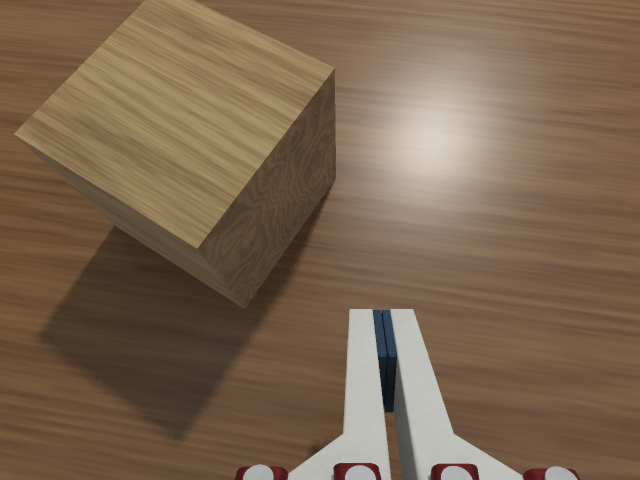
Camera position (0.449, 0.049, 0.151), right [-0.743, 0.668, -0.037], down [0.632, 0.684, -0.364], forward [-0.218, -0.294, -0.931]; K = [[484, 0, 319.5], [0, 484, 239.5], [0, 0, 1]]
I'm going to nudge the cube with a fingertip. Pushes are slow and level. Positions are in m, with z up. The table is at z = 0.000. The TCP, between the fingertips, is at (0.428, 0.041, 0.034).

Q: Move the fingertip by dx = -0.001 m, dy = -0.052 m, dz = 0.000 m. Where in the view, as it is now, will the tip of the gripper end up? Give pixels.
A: (246, 193)

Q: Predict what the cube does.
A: It slides along with almost no turn.
